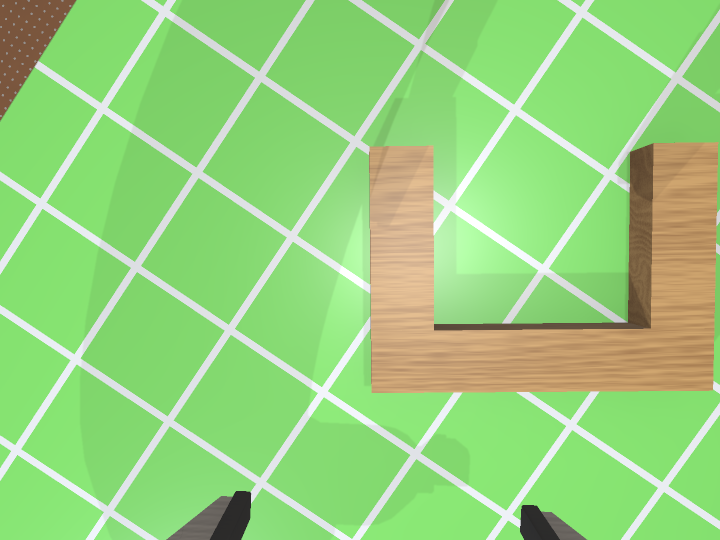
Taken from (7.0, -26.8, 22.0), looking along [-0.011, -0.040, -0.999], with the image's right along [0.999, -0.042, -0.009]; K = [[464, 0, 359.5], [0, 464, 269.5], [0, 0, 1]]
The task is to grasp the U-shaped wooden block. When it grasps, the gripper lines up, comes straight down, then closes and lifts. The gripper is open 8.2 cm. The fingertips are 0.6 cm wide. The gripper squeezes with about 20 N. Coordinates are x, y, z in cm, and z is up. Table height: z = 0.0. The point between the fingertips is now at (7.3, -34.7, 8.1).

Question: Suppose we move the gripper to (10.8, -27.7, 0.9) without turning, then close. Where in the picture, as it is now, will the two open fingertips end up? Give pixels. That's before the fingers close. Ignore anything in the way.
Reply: (358, 264) and (538, 272)

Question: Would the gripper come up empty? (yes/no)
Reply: no

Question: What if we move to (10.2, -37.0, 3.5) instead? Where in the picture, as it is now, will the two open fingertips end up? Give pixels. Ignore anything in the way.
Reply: (351, 493) and (553, 503)

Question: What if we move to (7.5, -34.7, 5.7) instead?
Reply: (273, 467) and (502, 478)

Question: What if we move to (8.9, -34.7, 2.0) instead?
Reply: (320, 427) and (508, 436)

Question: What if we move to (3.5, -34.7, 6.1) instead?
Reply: (157, 477) and (391, 489)

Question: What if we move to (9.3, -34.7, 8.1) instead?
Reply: (317, 502) and (586, 515)

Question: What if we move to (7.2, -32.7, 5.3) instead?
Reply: (262, 408) and (488, 418)
